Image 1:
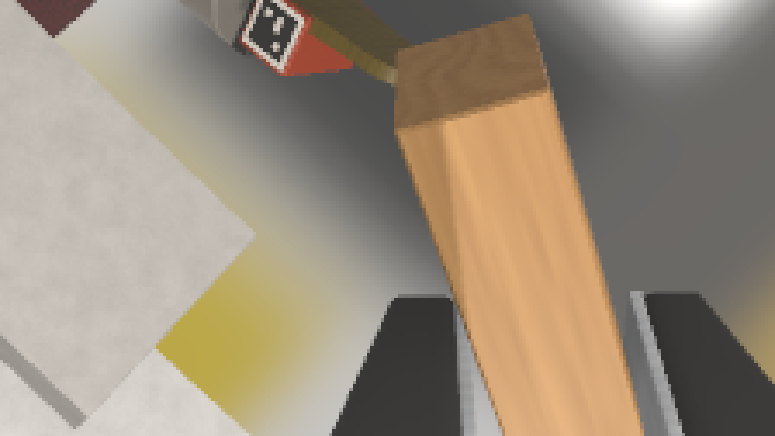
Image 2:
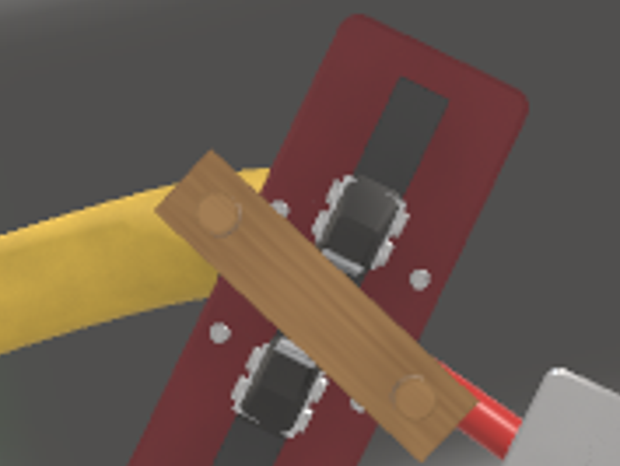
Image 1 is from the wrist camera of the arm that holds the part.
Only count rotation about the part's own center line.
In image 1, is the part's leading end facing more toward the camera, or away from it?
Away

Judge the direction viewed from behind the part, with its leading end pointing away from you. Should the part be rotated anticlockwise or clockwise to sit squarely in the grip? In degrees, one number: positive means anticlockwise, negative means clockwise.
-17
